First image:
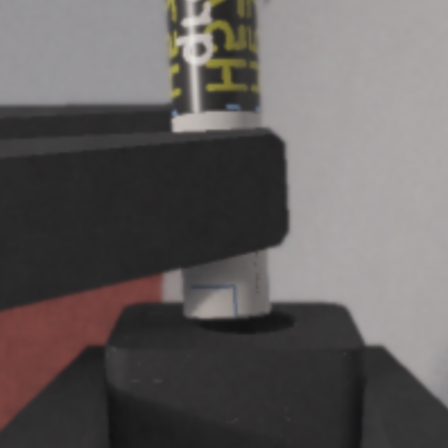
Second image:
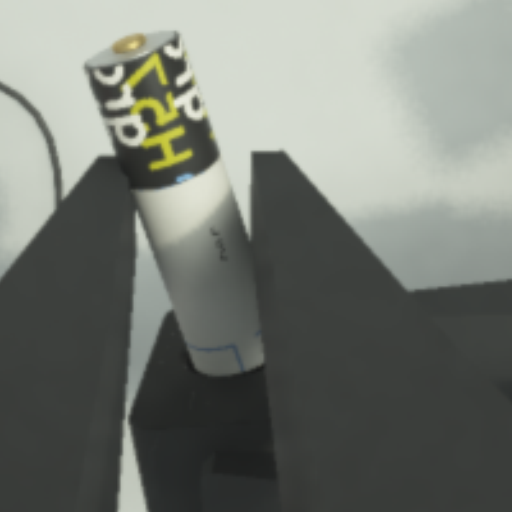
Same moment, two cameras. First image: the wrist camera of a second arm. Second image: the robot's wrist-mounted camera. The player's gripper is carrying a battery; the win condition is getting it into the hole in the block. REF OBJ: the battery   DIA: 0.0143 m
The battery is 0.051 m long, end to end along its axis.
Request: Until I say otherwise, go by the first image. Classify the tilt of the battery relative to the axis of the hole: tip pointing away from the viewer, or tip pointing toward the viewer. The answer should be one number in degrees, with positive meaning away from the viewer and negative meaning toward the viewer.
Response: -9
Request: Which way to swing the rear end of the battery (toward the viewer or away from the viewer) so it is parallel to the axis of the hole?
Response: Toward
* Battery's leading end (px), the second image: [238, 350]
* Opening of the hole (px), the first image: [245, 320]
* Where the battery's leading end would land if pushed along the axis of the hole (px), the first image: [227, 321]
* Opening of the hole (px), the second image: [235, 348]
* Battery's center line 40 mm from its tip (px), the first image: [214, 60]
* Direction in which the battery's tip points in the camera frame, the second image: [0.32, 0.88, 0.34]
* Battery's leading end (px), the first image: [227, 314]
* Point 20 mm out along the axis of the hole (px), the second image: [215, 231]
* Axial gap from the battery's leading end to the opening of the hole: 0.001 m
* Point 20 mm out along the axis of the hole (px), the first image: [245, 197]
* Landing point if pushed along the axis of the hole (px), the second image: [239, 357]
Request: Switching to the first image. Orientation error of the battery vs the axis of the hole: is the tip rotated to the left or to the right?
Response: Right
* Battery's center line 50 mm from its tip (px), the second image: [130, 47]
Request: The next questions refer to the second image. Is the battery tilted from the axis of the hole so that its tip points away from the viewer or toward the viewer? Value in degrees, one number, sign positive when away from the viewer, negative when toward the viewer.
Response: 1
